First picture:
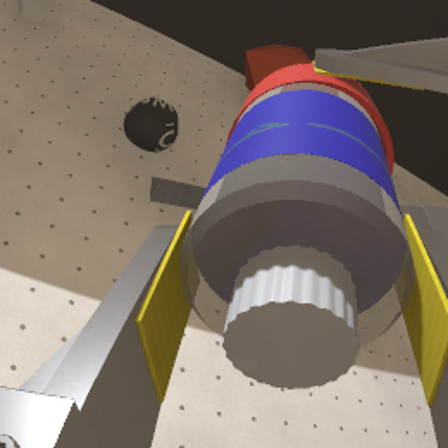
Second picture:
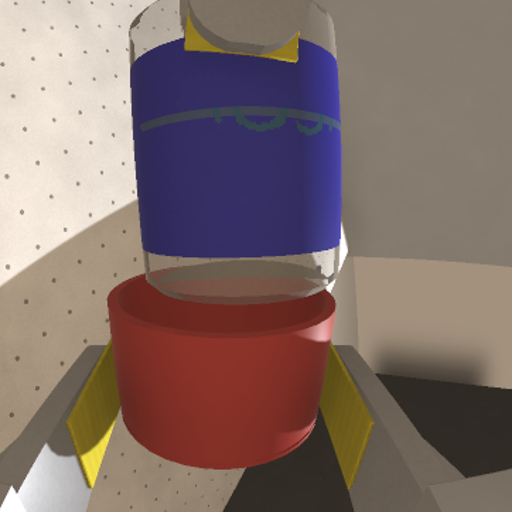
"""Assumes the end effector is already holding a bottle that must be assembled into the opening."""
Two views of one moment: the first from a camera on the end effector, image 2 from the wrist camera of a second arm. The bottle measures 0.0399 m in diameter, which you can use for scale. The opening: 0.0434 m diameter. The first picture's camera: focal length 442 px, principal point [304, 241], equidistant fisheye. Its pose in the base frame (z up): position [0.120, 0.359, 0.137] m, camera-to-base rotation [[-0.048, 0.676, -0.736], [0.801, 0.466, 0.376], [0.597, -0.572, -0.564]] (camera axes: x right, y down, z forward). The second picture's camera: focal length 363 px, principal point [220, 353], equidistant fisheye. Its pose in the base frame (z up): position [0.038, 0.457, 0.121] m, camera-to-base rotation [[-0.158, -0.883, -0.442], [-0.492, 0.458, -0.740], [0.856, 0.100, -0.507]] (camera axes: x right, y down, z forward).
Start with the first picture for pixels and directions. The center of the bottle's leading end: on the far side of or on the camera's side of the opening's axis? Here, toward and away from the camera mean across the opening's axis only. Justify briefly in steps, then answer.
The first picture: leading end at [305, 152], opening at [309, 164]
The second picture: leading end at [242, 277], opening at [221, 290]
Let g be the gap along the axis, d the offset away from the first picture's camera, and s the offset to the right in the first picture
s ≈ -0.9 mm
In the first picture it looks -3.1 mm out along the axis: 0.38 g + 0.92 d + 0.01 s = -3.1
In the second picture it looks 2.9 mm out along the axis: 0.95 g - 0.04 d - 0.3 s = 2.9
Solving: g = 2.6 mm, d = -4.4 mm
Answer: camera's side
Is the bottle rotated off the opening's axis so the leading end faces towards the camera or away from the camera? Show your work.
Leading end at [305, 152]
50 mm back along its center line: [296, 274]
If it were straight, that would be at [303, 260]
The difference has a component of 15.0 px away from the camera
At about 4.76 px/mm, that's 15.0 / 4.76 = 3.2 mm
Its tail end leans asin(3.2 / 50) = 4° that way, so its leading end points towards the camera
Answer: towards
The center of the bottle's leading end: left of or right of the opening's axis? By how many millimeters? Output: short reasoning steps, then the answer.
Leading end at [305, 152], opening at [309, 164]
Gap along the axis ≈ 2.6 mm
Pushed straight in, it lands at [306, 149]
Its miss has a component of 3.4 px left
Scale that way ≈ 3.65 px/mm
Offset = 3.4 / 3.65 = 0.9 mm
Answer: left, 0.9 mm
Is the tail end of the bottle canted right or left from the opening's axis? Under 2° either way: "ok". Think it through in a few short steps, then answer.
Leading end at [305, 152]
50 mm back along its center line: [296, 274]
If it were straight, that would be at [303, 260]
The difference has a component of 7.0 px left
At about 5.88 px/mm, that's 7.0 / 5.88 = 1.2 mm
Its tail end leans asin(1.2 / 50) = 1° that way, so its leading end points right
Answer: ok
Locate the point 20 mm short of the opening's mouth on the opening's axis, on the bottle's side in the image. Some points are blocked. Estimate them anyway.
[309, 196]
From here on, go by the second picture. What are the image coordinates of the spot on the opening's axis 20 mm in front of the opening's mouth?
[223, 193]
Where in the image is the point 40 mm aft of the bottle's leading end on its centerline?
[234, 86]
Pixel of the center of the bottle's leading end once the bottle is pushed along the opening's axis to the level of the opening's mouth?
[241, 288]
